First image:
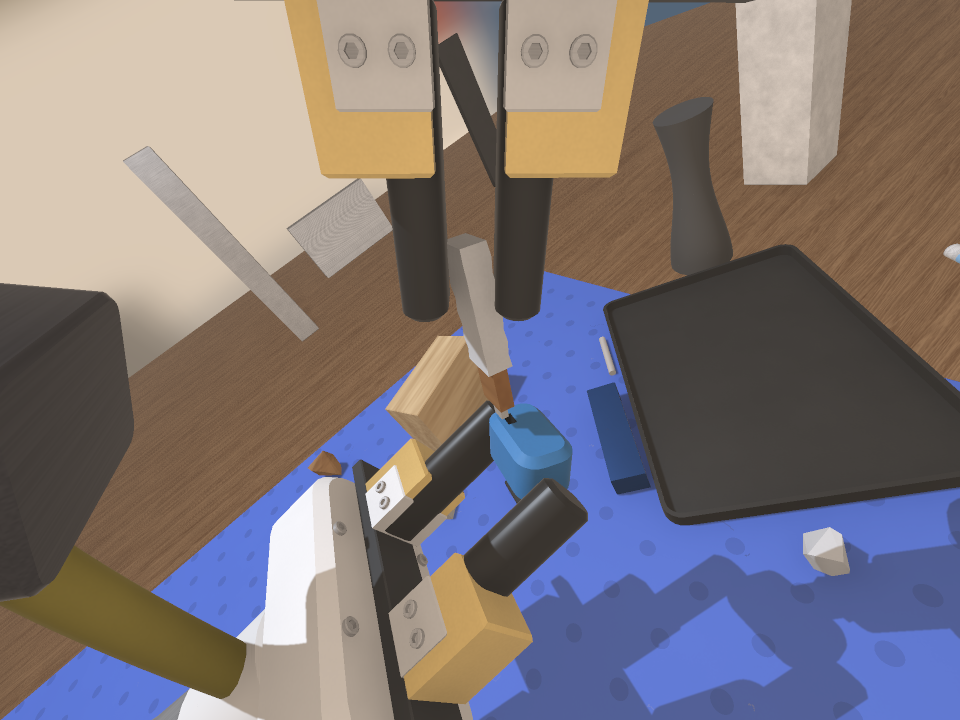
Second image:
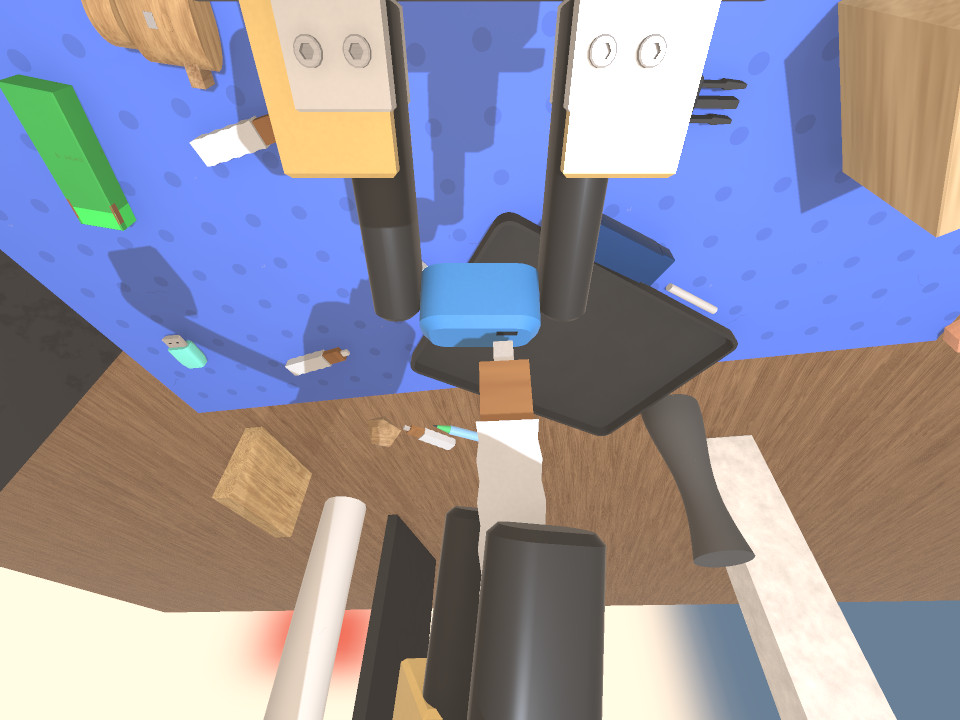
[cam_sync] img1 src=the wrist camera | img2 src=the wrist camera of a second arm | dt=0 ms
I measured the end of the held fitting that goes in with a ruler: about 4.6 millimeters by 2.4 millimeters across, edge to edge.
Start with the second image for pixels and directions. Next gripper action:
Swing the held fitting's rear end 9° away from the viewer, pivoting on its tip. Turn it 4° clockwise, as seen from its rear end. Move the held fitting 1.0 mm to the right and 3.2 mm away from the viewer. Then guide it straight in.
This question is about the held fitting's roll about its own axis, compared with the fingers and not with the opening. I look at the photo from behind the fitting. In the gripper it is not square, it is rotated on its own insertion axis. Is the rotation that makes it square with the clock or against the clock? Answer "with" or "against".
with
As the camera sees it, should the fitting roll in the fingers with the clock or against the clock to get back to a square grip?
with the clock
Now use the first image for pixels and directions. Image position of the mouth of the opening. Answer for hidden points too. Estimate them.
[509, 418]
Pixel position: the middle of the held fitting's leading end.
[502, 414]
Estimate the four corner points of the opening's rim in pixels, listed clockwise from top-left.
[501, 415], [510, 413], [517, 422], [508, 424]
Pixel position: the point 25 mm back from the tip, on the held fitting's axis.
[486, 347]
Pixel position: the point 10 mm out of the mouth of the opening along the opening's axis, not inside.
[509, 393]
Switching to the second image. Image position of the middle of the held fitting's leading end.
[502, 343]
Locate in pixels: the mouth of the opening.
[506, 333]
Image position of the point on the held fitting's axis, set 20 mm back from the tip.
[507, 426]
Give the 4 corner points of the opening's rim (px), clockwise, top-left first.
[496, 331], [518, 331], [517, 335], [496, 335]
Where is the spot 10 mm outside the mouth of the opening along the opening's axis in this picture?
[507, 373]
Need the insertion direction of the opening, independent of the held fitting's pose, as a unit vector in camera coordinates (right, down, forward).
[0.00, -0.96, 0.28]
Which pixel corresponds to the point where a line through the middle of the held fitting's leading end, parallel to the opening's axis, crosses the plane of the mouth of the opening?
[502, 329]
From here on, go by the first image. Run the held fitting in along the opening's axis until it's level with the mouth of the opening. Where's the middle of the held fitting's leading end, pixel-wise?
[502, 423]
